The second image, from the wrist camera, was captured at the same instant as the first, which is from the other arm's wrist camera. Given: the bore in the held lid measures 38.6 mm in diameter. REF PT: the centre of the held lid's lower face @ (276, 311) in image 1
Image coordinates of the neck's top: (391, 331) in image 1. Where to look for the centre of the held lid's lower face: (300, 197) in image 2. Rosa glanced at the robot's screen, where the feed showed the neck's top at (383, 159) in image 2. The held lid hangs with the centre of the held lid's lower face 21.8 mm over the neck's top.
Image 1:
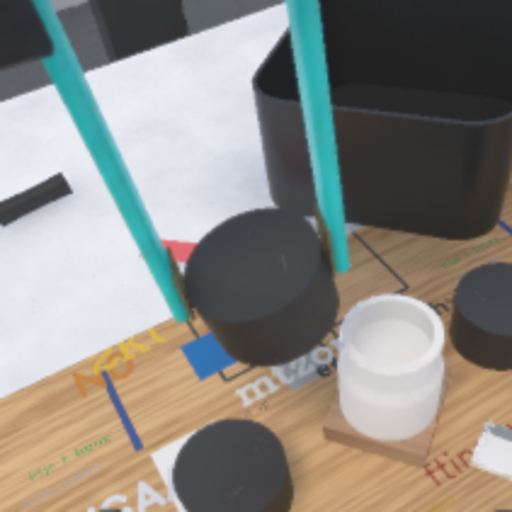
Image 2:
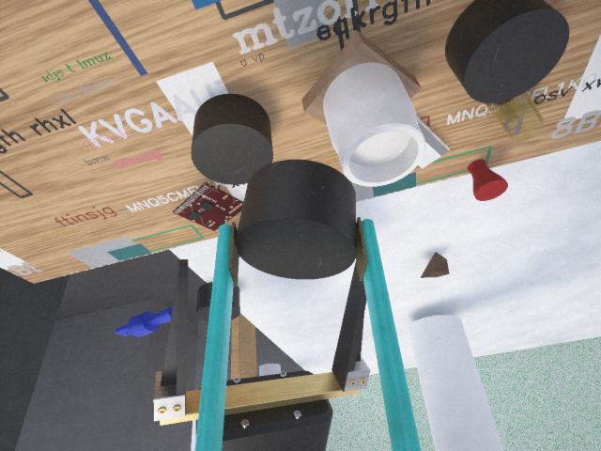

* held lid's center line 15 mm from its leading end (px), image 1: (261, 283)
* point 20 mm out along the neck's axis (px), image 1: (393, 293)
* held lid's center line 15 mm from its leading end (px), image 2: (297, 229)
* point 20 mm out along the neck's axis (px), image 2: (395, 192)
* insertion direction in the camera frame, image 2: [-0.10, -0.80, 0.59]
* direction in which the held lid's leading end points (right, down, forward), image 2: [0.10, -0.82, 0.56]
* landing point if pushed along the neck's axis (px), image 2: (295, 159)
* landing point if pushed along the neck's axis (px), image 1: (283, 351)

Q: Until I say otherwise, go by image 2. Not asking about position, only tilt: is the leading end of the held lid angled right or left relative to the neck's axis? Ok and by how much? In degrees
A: 11° right

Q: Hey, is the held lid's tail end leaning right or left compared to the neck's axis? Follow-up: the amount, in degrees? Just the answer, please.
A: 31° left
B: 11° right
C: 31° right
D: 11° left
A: D

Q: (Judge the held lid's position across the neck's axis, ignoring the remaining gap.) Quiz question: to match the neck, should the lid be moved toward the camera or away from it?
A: Away from it

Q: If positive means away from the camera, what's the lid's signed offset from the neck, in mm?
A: -14.7 mm

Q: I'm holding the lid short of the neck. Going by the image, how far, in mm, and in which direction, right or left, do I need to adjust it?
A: 37.2 mm, right

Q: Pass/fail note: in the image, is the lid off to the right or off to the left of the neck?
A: Off to the left
